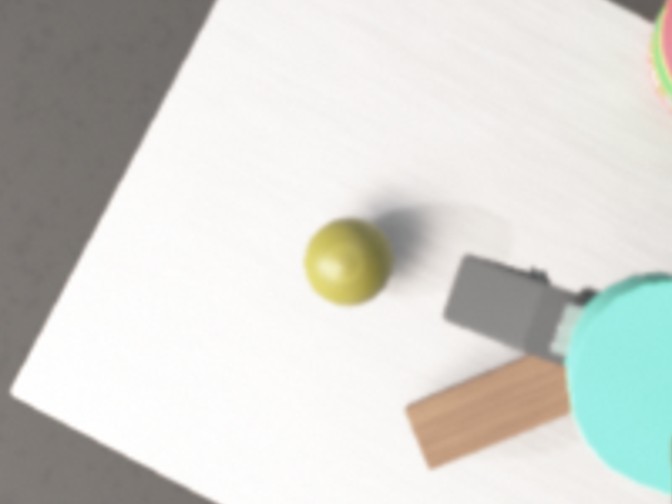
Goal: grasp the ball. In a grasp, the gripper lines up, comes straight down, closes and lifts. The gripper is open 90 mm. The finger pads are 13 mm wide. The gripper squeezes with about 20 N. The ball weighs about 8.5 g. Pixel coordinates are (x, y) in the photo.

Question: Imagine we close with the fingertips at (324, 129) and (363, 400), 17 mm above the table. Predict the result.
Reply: It's held firmly, and lifts cleanly.
